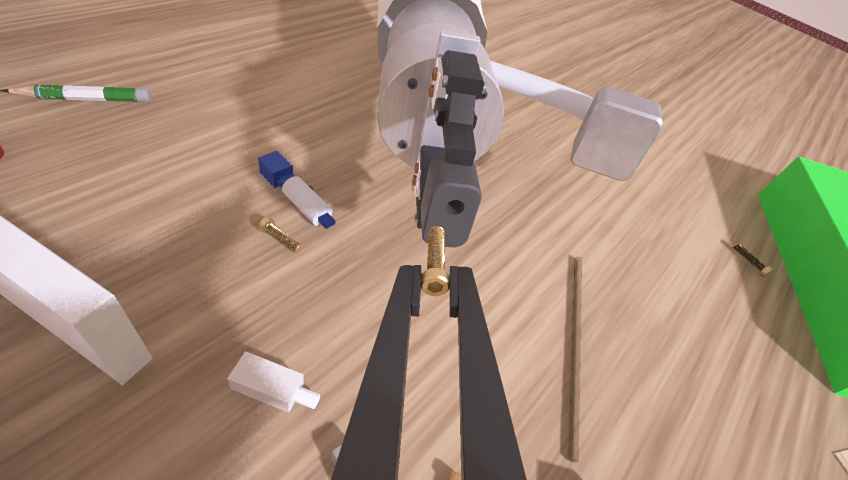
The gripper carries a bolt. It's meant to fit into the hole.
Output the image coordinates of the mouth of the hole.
(455, 207)

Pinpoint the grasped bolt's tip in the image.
(436, 232)

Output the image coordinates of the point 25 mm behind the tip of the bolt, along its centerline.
(435, 279)

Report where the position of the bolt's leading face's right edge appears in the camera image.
(444, 231)

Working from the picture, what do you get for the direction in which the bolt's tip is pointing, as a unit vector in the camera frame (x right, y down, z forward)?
[0.04, -0.62, 0.78]

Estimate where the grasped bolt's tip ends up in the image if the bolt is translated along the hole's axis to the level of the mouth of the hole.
(435, 212)

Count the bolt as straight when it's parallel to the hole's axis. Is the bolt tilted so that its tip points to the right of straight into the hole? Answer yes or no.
yes

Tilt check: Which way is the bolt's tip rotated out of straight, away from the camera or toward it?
The tip is rotated 6° away from the camera.

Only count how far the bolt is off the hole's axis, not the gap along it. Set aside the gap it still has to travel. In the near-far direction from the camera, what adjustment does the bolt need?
Move it nearer the camera.

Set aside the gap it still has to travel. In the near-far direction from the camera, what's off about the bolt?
It's too far from the camera.
